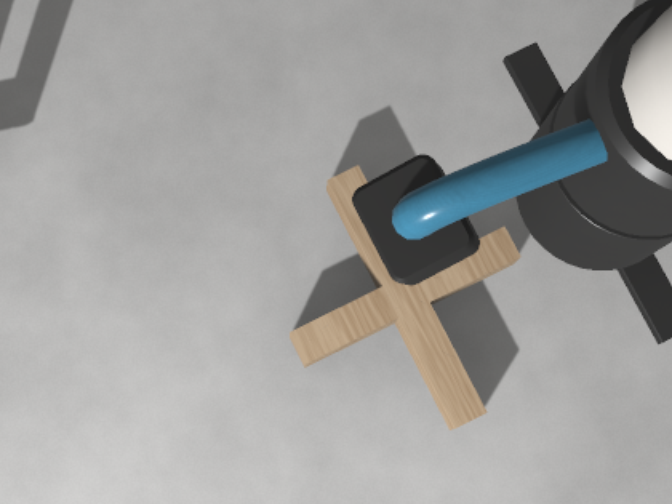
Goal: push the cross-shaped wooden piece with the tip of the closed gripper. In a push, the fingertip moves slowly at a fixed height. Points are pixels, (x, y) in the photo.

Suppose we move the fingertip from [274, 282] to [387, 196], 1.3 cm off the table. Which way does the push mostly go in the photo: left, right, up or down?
right

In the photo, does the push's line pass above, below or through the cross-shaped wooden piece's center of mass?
Above it

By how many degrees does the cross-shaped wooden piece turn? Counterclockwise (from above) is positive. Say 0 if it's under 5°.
-24
